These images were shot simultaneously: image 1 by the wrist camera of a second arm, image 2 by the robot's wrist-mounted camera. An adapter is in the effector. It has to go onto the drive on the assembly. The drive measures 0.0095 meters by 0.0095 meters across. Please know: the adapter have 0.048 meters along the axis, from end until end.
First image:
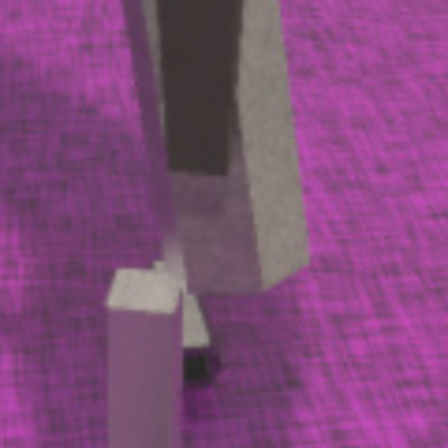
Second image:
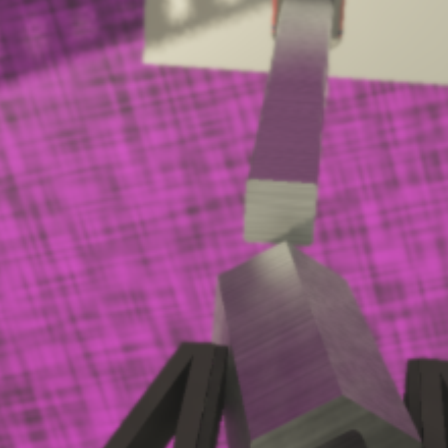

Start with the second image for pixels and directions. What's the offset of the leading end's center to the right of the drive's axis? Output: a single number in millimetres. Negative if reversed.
1.6
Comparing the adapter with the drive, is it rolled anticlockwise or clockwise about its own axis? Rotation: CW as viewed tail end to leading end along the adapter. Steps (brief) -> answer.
Across its leading end, its midline runs from (215, 344) to (341, 280)
Matched to the drive, that would run from (208, 313) to (348, 311)
So it's rolled about 28° anticlockwise
Final answer: Anticlockwise
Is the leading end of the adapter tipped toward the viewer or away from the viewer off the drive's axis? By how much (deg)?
Away, 11°
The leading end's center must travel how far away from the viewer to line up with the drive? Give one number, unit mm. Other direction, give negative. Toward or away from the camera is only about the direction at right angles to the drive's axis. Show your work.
The second image: leading end at (278, 312), drive at (280, 213)
The first image: leading end at (237, 267), drive at (145, 290)
Let g be the gap along the axis, d the offset away from the second image's camera, and s the offset to the right in the second image
s ≈ 1.6 mm
In the second image it looks 13.2 mm out along the axis: 0.47 g + 0.88 d - 0.01 s = 13.2
In the first image it looks 3.1 mm out along the axis: 0.82 g - 0.13 d + 0.56 s = 3.1
Solving: g = 4.7 mm, d = 12.5 mm
Final answer: -12.5
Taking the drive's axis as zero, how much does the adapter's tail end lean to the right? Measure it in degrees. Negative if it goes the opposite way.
9
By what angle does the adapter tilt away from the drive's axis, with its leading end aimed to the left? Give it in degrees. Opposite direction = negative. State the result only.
9
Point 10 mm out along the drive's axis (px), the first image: (145, 229)
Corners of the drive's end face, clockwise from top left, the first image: (118, 267), (184, 274), (174, 313), (105, 306)
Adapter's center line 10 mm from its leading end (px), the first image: (227, 199)
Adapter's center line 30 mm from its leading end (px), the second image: (309, 410)
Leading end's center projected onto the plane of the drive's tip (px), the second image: (281, 294)
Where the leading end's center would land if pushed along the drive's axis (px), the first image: (235, 295)
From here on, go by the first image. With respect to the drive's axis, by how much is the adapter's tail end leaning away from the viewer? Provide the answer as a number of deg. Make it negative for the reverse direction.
11
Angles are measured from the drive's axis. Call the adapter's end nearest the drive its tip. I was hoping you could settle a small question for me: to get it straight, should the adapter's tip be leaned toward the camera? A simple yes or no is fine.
No
